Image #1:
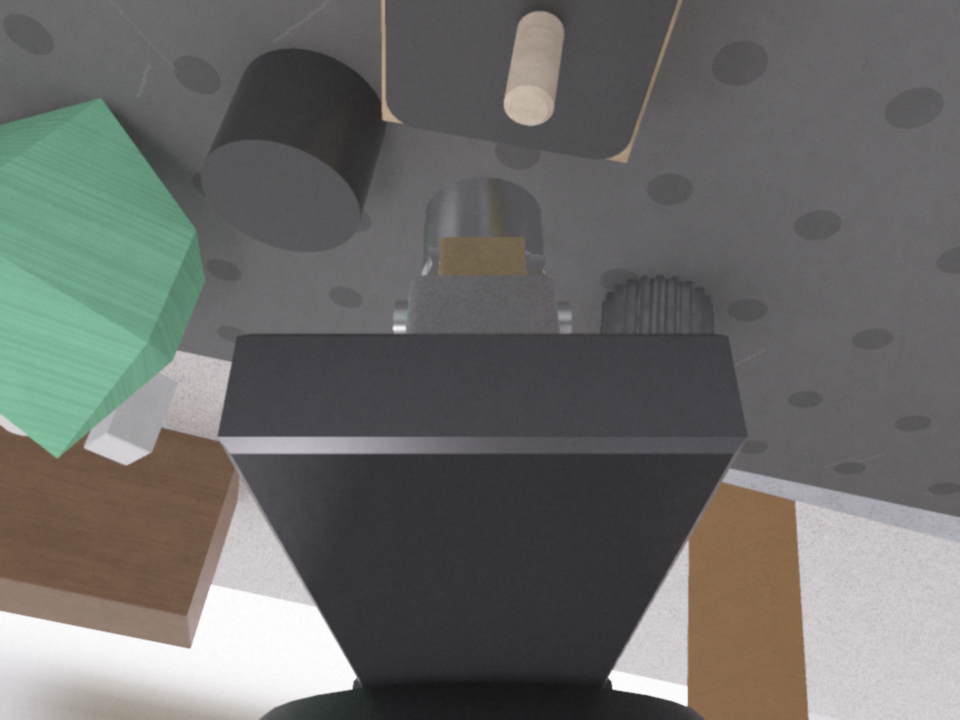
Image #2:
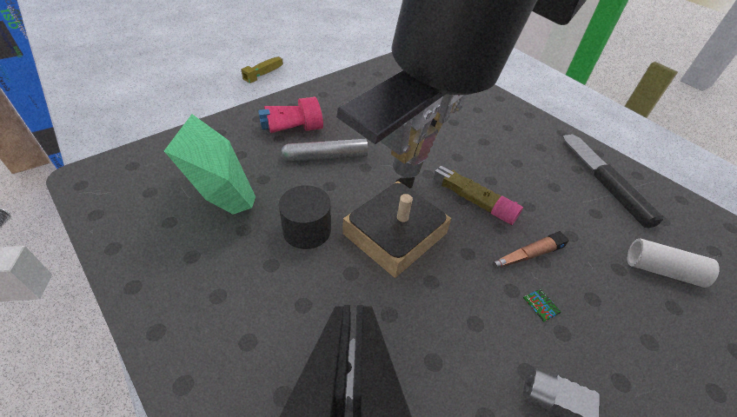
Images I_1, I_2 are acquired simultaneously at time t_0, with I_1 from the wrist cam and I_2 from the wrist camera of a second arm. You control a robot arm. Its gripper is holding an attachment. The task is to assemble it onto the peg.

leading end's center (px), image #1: [483, 218]
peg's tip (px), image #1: [528, 109]
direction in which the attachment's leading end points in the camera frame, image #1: [0.00, -0.84, 0.54]
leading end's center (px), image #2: [406, 167]
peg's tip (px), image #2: [406, 197]
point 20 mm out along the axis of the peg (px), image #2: [410, 176]
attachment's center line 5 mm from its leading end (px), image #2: [408, 162]
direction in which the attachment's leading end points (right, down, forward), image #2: [-0.18, 0.61, 0.77]
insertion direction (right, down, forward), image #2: [-0.06, 0.68, 0.73]
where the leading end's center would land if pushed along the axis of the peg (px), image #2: [401, 194]
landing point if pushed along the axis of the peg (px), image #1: [503, 108]
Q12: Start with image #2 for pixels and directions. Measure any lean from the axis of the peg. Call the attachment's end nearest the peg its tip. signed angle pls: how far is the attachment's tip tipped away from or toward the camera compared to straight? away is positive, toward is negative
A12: +3°
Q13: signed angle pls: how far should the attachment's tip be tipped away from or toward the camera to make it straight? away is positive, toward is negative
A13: -3°
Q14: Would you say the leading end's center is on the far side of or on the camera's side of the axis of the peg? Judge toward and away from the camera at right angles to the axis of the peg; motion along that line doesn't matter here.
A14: far side
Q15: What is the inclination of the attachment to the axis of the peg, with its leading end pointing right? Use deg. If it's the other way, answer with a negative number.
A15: -7
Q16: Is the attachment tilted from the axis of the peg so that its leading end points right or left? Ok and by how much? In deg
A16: 7° left
